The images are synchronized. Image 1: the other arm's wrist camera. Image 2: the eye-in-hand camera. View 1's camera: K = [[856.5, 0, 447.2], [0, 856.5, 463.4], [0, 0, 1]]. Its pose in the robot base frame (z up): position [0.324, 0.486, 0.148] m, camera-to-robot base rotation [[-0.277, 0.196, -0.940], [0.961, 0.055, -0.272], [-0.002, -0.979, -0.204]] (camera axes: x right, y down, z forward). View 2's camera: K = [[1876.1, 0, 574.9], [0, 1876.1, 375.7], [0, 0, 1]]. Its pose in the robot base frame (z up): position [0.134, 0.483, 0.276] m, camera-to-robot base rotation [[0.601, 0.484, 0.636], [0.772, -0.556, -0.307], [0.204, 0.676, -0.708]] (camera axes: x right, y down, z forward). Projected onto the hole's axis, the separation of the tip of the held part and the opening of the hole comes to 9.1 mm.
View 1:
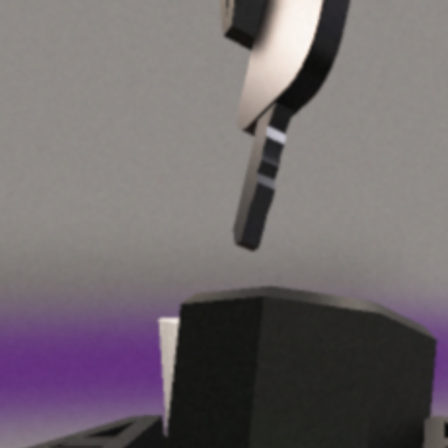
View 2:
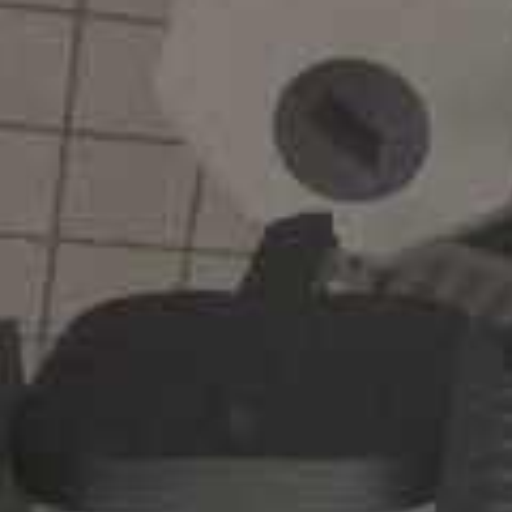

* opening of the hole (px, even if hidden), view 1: (278, 315)
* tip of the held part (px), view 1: (246, 246)
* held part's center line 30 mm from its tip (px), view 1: (291, 52)
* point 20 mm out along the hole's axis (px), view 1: (291, 176)
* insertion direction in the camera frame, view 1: [-0.08, 0.99, -0.08]
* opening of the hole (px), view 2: (351, 131)
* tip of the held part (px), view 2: (319, 227)
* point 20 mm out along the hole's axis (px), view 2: (329, 234)
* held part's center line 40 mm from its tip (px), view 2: (244, 429)
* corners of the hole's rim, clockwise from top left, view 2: (327, 91), (396, 147), (375, 171), (305, 116)
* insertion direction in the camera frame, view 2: [-0.02, -0.50, 0.86]
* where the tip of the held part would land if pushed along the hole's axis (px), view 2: (330, 181)
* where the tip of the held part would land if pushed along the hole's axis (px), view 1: (240, 311)
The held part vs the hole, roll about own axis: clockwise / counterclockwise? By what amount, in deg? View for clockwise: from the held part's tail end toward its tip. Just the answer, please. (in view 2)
counterclockwise, 41.4°
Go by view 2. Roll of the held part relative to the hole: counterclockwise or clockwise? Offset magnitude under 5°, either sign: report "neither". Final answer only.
counterclockwise
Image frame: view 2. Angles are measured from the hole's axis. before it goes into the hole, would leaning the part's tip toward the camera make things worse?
no
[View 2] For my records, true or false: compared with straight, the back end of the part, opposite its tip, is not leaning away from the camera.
True
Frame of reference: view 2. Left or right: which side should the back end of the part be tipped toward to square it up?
Right
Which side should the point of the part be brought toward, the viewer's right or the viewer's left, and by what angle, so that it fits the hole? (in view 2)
The viewer's left, 2.4°
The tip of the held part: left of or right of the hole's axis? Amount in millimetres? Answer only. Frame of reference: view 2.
left, 0.9 mm
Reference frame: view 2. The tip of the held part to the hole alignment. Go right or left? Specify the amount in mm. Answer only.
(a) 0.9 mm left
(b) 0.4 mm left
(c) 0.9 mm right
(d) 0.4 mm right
c
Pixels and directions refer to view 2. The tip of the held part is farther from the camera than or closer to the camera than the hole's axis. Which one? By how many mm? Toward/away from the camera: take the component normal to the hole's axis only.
farther, 5.0 mm
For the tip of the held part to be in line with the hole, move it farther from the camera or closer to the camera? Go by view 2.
closer
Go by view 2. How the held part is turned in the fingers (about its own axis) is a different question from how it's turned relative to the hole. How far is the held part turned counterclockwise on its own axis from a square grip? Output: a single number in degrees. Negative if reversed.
0.0
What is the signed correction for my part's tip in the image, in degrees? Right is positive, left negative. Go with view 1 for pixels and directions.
6.5°
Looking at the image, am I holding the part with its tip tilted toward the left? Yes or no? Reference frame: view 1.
Yes
